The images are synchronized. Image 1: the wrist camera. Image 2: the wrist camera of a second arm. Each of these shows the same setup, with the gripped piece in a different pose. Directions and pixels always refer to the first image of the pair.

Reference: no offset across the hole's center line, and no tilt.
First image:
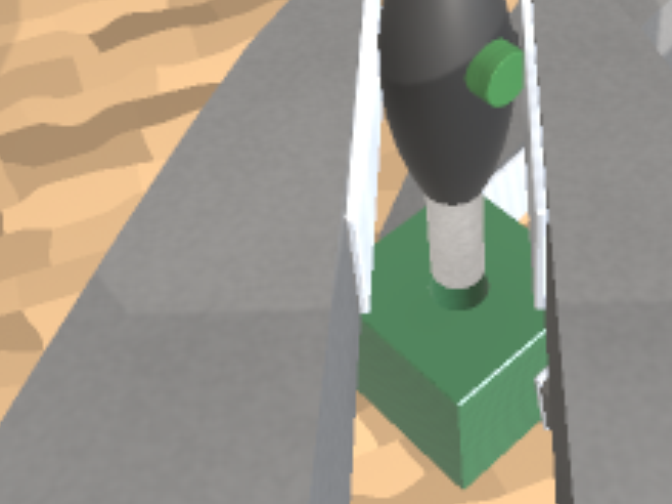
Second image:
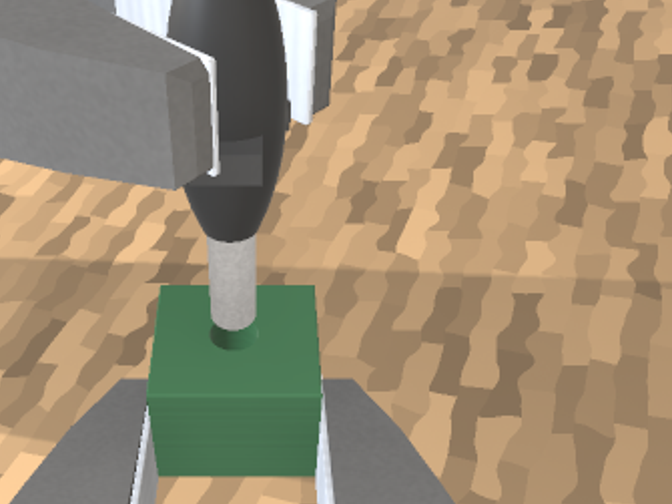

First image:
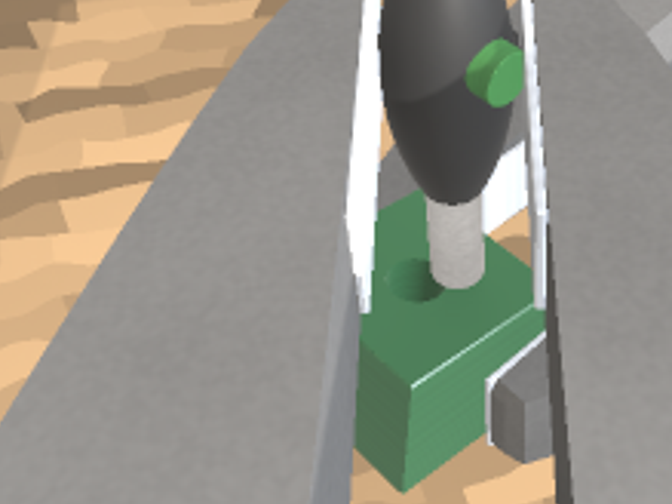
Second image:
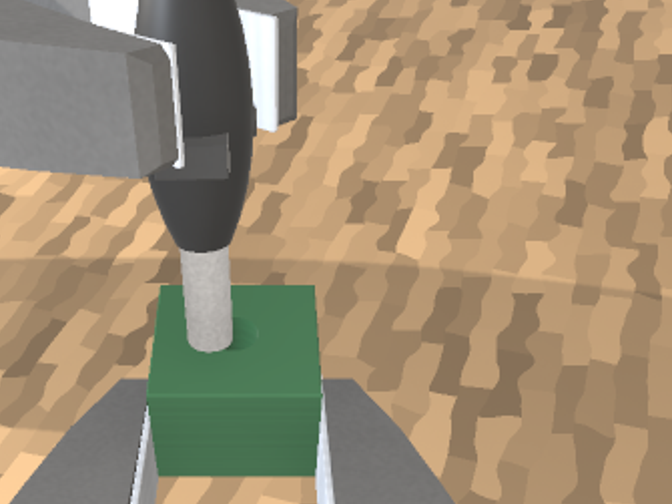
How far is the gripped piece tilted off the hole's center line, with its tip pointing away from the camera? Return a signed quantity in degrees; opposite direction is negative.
8
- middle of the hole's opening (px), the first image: (416, 280)
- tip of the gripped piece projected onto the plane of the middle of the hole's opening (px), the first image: (456, 281)
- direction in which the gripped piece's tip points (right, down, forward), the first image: [0.03, 0.75, 0.66]
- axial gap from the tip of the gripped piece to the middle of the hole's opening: 1.8 mm

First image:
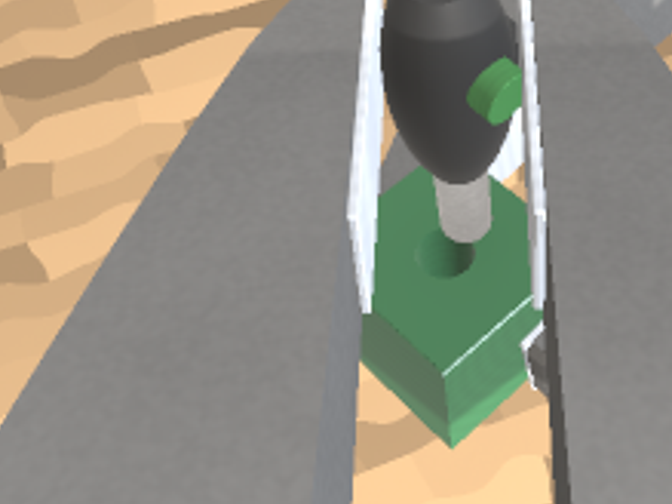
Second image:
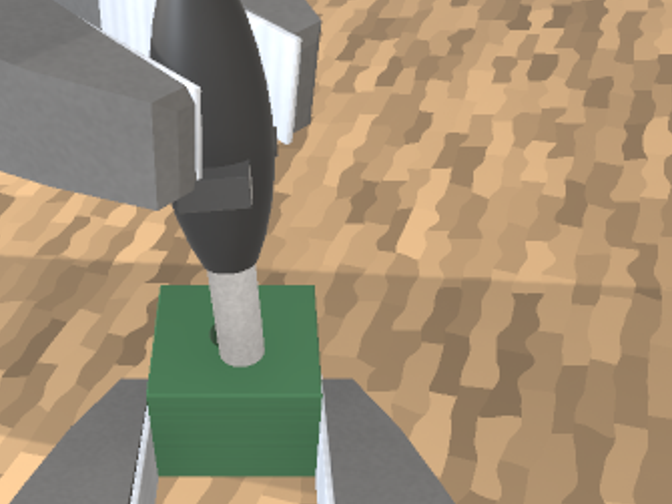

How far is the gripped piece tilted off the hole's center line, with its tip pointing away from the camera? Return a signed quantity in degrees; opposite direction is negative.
8
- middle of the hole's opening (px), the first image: (445, 253)
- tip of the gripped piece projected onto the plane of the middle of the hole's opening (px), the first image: (466, 223)
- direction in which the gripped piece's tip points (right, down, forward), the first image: [0.05, 0.59, 0.81]
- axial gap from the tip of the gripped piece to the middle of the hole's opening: 0.5 mm

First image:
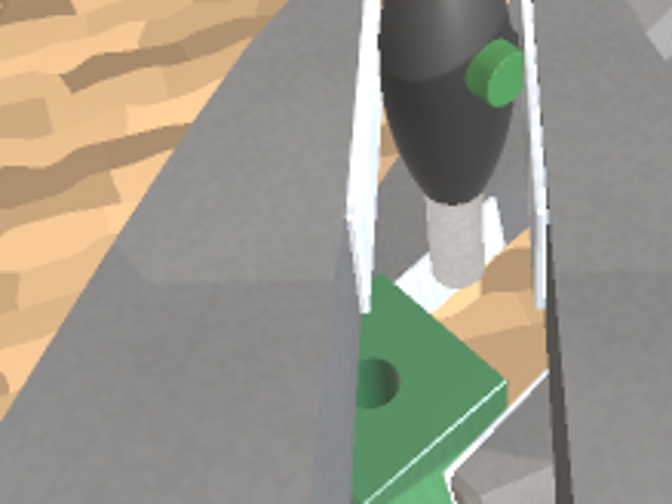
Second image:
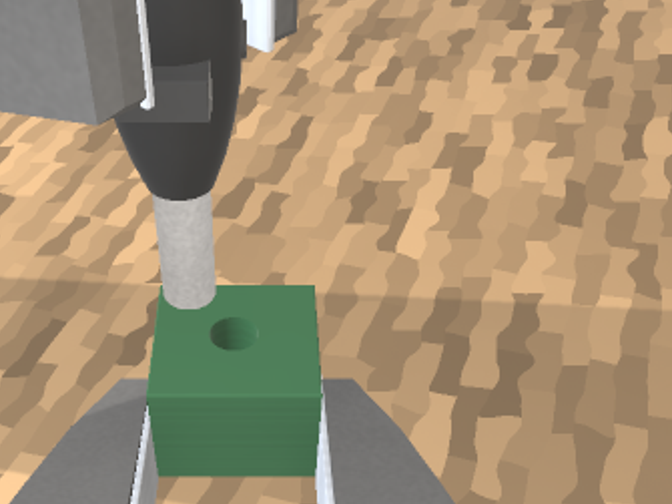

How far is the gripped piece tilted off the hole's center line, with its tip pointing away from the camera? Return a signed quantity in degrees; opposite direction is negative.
0
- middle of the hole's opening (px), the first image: (371, 383)
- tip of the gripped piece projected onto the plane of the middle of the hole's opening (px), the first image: (462, 351)
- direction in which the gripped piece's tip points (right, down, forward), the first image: [0.03, 0.75, 0.66]
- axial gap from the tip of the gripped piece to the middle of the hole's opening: 14.7 mm

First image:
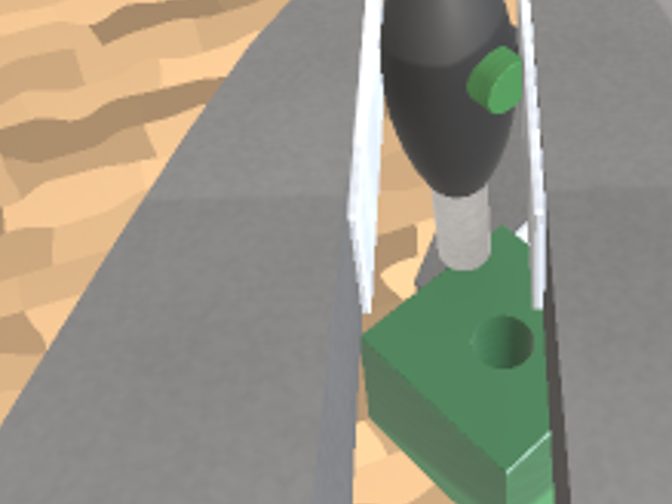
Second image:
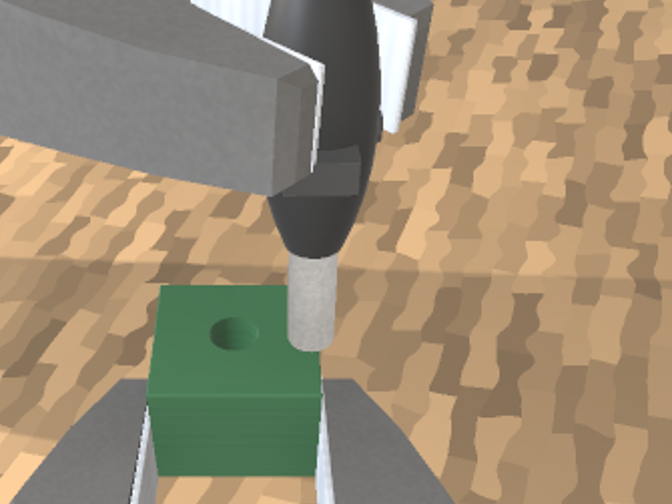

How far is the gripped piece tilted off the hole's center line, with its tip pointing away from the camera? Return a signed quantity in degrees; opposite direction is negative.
4
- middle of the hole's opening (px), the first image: (502, 341)
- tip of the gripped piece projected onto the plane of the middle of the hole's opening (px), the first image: (465, 265)
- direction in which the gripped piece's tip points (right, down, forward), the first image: [0.04, 0.69, 0.72]
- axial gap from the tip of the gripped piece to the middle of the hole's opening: 2.8 mm

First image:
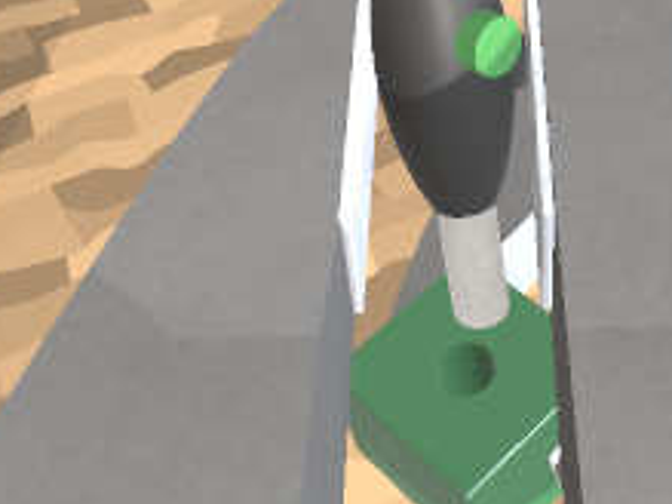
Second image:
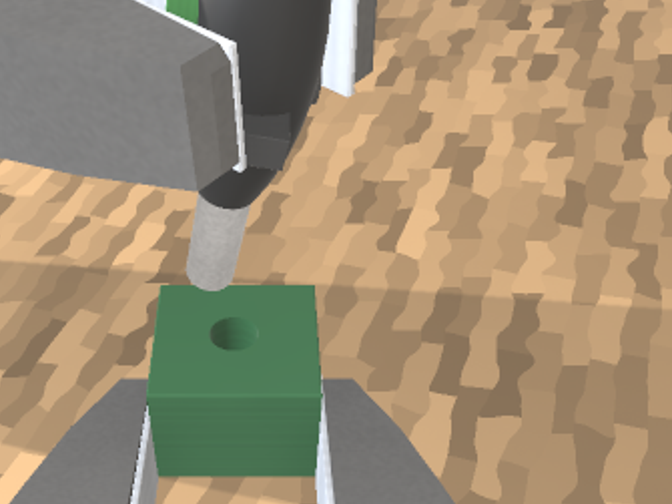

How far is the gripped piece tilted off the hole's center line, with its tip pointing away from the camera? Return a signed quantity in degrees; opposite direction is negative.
-15
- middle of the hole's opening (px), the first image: (465, 368)
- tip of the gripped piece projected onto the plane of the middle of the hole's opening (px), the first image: (494, 372)
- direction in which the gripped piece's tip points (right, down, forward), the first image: [0.12, 0.88, 0.46]
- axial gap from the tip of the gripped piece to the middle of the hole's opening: 11.0 mm
